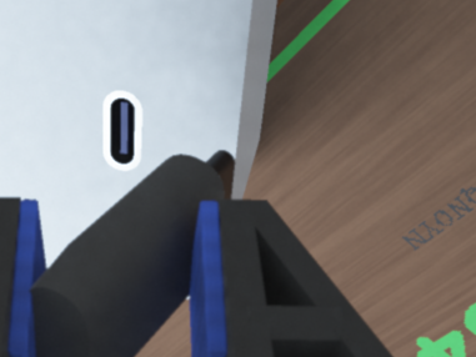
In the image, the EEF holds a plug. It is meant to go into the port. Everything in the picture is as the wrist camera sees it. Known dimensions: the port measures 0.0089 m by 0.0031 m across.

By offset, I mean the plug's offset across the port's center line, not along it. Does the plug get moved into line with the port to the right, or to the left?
left
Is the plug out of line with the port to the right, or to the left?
right
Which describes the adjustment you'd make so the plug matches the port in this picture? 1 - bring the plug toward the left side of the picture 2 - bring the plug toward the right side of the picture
1
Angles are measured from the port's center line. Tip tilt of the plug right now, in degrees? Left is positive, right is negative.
-16°
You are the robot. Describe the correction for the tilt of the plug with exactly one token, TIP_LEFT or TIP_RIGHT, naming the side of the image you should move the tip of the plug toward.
TIP_LEFT
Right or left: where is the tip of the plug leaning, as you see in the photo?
right
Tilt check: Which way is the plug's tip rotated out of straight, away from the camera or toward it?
The tip is rotated 6° toward the camera.
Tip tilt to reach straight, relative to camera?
6° away from the camera.
